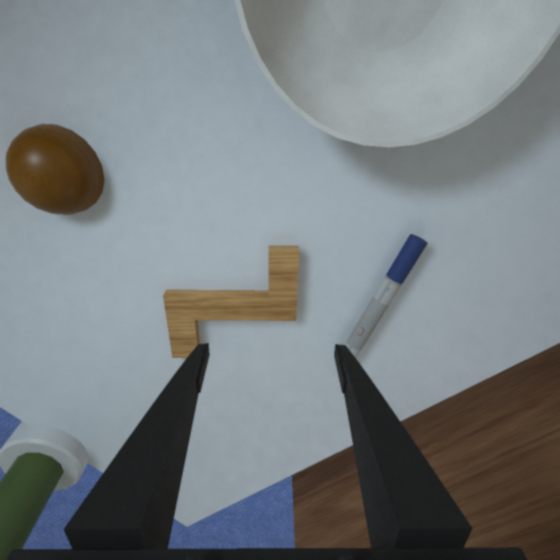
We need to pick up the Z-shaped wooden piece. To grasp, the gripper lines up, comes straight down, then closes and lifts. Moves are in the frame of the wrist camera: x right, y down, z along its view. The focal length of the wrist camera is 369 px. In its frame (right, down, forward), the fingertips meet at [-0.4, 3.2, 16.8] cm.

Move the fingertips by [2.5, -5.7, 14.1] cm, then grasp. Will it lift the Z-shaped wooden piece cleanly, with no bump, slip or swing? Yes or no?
No
